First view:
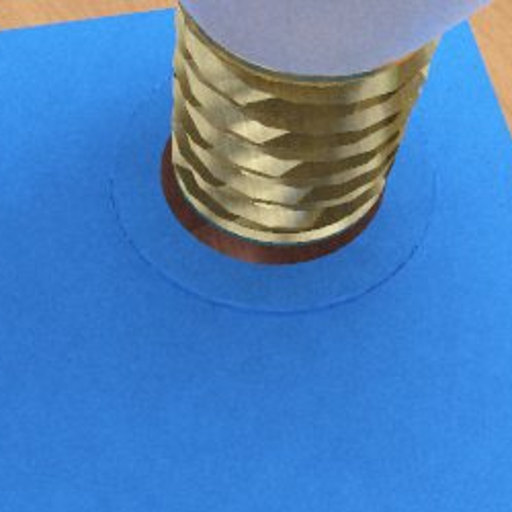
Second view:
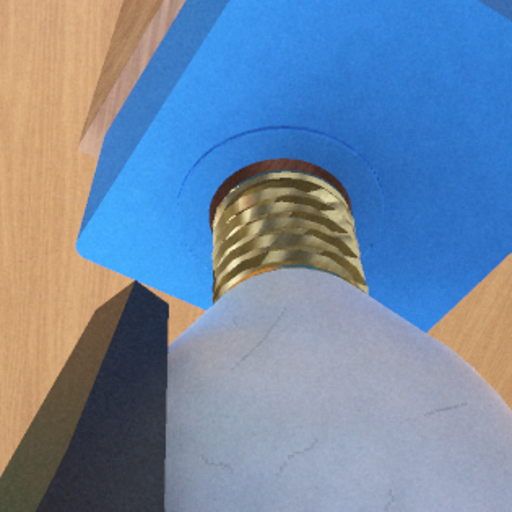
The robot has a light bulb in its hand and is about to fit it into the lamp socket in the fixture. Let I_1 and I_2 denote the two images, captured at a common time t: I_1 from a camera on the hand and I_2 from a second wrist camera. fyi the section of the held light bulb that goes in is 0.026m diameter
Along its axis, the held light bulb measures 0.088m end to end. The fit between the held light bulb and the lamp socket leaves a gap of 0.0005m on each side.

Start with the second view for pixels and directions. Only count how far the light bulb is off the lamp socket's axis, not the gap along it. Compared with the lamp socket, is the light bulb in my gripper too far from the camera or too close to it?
It's too close to the camera.
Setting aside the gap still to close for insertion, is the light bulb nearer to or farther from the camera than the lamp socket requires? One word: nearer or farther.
nearer
